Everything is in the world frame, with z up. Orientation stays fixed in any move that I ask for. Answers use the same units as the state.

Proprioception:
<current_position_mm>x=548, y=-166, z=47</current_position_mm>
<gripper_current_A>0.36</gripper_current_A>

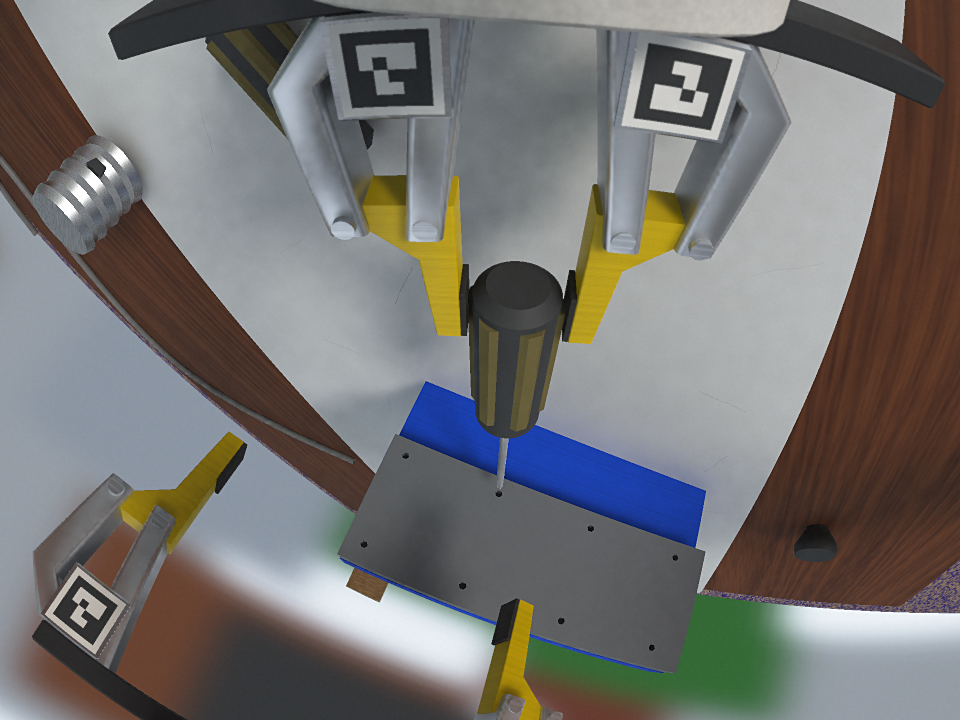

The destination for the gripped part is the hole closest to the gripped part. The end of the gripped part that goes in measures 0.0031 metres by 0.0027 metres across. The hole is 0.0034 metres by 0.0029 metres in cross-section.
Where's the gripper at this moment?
x=548, y=-166, z=47
